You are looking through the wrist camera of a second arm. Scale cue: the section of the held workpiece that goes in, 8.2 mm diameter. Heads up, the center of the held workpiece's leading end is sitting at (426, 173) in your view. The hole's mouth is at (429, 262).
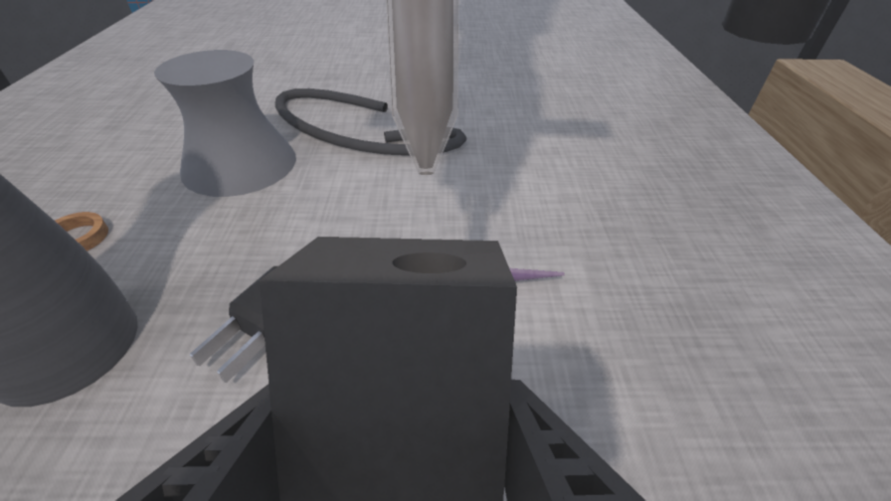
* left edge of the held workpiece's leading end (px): (418, 173)
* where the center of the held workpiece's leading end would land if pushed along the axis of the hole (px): (425, 270)

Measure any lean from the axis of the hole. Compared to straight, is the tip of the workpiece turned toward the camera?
No
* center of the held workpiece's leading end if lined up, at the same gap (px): (430, 170)
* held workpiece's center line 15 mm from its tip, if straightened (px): (427, 49)
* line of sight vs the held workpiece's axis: 76.9 degrees
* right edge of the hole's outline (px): (466, 262)

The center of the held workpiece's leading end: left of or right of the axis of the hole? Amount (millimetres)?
left, 1 mm
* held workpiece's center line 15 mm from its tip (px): (423, 47)

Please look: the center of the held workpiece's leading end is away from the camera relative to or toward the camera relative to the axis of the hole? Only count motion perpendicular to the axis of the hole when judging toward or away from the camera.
toward
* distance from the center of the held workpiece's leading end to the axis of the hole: 4 mm
